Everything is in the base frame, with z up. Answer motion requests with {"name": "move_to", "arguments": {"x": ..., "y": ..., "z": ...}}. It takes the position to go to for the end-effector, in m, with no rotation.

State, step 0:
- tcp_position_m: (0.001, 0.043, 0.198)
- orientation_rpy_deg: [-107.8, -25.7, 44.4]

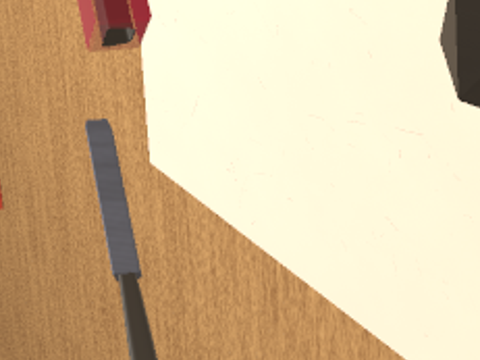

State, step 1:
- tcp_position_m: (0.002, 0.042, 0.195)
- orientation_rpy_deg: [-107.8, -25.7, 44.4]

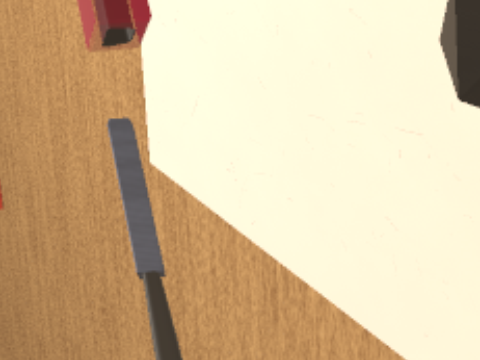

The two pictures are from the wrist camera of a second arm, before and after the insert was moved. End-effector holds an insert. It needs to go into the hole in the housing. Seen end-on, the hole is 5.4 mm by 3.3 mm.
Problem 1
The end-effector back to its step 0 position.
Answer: {"name": "move_to", "arguments": {"x": 0.001, "y": 0.043, "z": 0.198}}
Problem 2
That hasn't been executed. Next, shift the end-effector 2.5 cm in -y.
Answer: {"name": "move_to", "arguments": {"x": 0.002, "y": 0.017, "z": 0.195}}
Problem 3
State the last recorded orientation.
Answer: [-107.8, -25.7, 44.4]
